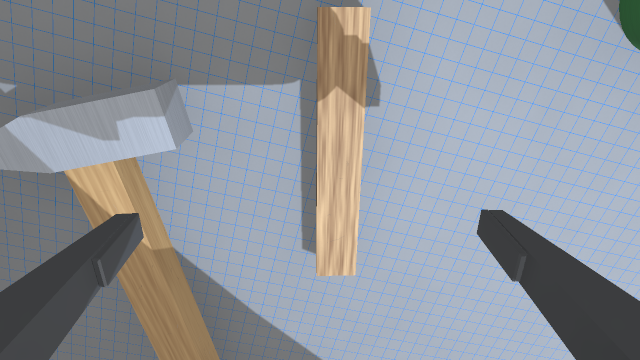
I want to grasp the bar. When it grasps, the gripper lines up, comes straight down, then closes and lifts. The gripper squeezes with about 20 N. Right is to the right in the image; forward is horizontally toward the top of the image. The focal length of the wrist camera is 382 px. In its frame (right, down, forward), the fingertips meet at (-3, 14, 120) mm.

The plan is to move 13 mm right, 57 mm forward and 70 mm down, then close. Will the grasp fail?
No

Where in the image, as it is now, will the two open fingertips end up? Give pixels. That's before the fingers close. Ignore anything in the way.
(213, 20) and (464, 20)

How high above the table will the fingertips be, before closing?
7 mm

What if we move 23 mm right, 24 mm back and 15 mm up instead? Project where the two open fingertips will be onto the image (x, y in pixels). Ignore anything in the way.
(213, 317) and (558, 311)
